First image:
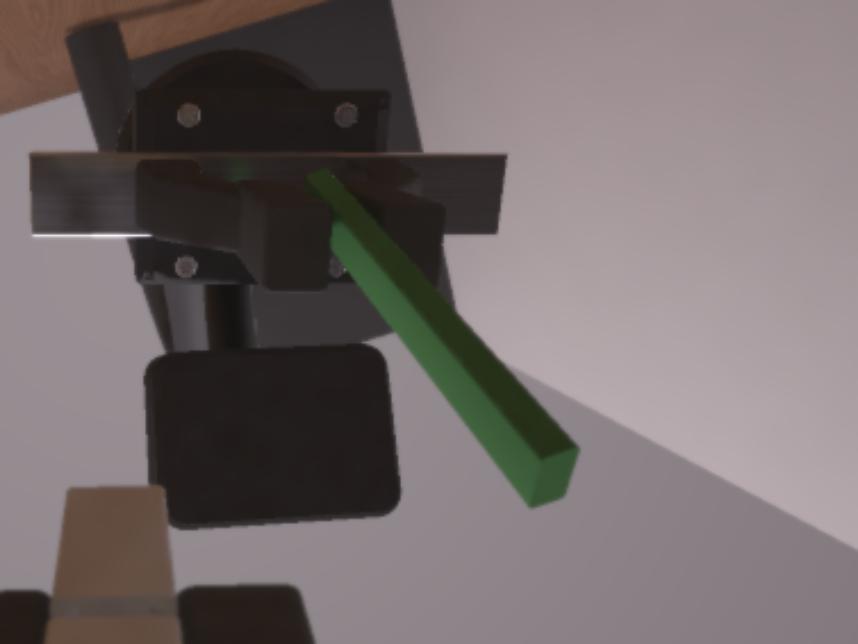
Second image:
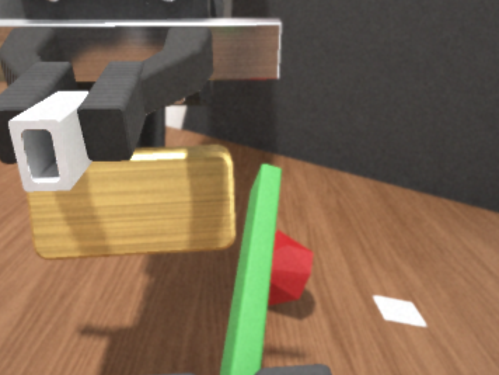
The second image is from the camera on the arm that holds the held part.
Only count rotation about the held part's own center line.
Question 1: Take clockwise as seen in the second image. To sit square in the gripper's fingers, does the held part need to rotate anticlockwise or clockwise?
anticlockwise
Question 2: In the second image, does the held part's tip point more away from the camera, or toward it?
away
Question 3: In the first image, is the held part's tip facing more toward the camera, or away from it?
toward
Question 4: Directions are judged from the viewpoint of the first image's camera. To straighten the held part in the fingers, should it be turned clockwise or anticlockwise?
clockwise
